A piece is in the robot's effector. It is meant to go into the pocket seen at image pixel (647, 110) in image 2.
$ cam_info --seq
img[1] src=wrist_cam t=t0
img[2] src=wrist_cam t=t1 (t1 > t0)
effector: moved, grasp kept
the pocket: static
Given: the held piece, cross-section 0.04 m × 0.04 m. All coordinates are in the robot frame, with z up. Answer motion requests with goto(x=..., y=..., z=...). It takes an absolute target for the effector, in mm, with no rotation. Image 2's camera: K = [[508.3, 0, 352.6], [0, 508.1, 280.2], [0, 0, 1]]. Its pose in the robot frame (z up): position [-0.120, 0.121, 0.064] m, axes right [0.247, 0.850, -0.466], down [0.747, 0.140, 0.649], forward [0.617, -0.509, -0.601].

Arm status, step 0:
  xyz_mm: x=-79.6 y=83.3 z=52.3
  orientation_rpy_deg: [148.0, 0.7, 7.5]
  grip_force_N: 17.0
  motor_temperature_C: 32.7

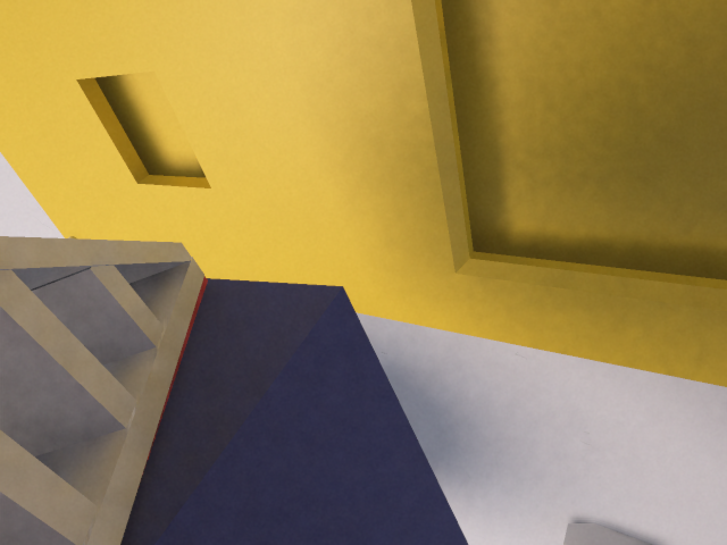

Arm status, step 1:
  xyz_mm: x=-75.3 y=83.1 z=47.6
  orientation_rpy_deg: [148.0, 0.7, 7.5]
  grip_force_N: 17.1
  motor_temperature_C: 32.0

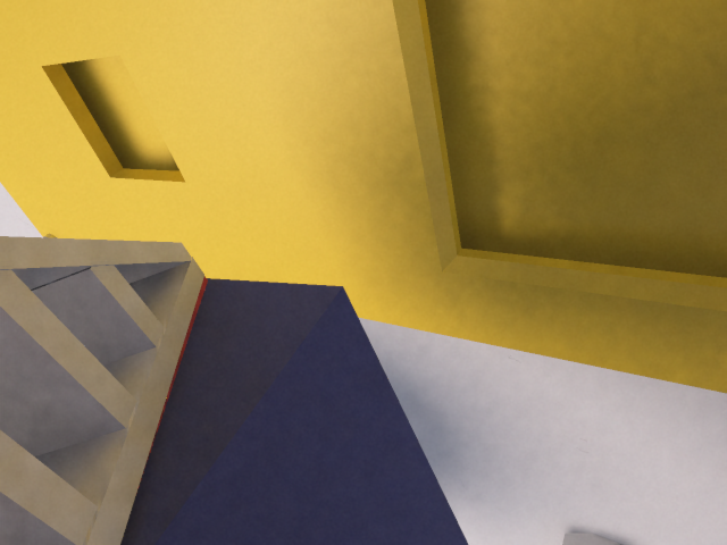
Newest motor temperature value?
32.0 C
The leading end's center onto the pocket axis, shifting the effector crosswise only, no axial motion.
goto(x=-95.3, y=116.1, z=47.6)
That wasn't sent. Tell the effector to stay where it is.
goto(x=-75.3, y=83.1, z=47.6)
